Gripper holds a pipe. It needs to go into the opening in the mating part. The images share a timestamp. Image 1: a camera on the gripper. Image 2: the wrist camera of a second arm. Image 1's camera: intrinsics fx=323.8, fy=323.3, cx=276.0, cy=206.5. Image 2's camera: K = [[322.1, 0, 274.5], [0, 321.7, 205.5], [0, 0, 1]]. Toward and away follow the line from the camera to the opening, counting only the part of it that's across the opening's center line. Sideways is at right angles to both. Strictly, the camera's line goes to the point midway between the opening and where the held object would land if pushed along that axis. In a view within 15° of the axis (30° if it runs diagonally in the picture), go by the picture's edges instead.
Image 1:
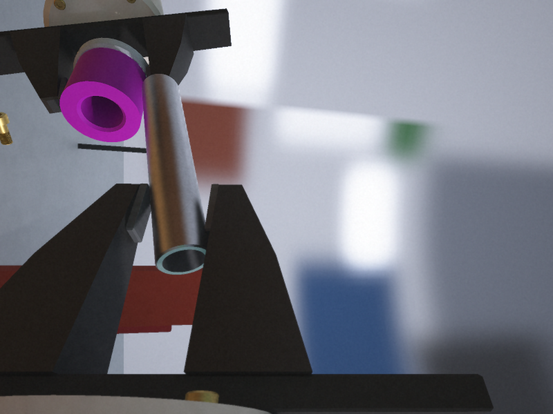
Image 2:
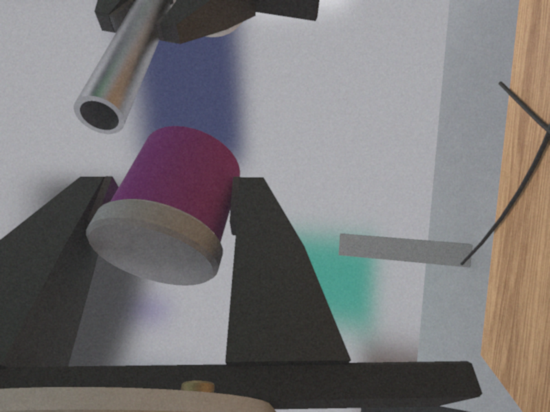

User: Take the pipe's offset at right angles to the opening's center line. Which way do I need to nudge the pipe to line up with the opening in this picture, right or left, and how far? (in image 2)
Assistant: Right, 31 mm
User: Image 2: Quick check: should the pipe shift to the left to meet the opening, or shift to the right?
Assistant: It should shift to the right.
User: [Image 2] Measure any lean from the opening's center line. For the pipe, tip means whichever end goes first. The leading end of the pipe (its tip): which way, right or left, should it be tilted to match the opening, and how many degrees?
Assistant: Left, 8°
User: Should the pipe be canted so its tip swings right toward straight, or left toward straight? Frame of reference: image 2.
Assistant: Left
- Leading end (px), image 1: [160, 90]
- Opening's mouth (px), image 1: [101, 114]
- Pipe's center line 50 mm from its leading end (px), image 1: [172, 177]
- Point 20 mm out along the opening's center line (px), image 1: [91, 144]
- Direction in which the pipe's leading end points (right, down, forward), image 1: [-0.28, -0.76, 0.58]
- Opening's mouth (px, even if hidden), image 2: [192, 164]
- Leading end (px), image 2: [99, 116]
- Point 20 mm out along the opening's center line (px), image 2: [209, 125]
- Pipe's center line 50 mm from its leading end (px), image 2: [138, 37]
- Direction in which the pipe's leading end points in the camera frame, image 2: [0.01, 0.80, -0.60]
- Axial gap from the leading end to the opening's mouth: 4 mm
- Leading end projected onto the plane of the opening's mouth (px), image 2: [93, 124]
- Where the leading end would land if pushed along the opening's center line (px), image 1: [161, 85]
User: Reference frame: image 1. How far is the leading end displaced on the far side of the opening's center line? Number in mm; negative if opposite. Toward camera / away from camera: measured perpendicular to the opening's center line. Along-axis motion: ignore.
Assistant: -25
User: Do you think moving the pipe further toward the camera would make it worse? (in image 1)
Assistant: Yes
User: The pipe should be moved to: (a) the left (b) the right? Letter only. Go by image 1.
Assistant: a
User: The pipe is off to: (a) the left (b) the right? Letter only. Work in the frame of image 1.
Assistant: b
